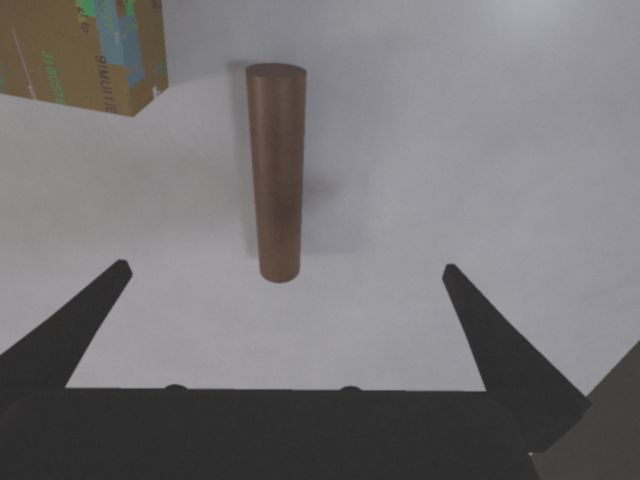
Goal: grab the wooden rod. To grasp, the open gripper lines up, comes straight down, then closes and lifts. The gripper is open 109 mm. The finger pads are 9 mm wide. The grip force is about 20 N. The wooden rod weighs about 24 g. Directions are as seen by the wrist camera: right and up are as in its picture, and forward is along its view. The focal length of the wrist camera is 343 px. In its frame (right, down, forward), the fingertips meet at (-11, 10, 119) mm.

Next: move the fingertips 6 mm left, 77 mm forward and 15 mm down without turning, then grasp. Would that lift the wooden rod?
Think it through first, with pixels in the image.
Open fingertips: (193, 282) and (385, 284)
Their height above the table: 12 mm
Way in: clear.
Between the pads: nothing. They close 6 mm to the side of it.
Answer: No.

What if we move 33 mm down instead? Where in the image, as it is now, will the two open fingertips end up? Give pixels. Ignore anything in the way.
(130, 363) and (443, 365)

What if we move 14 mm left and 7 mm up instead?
(90, 246) and (405, 250)

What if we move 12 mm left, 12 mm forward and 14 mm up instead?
(116, 226) and (401, 230)
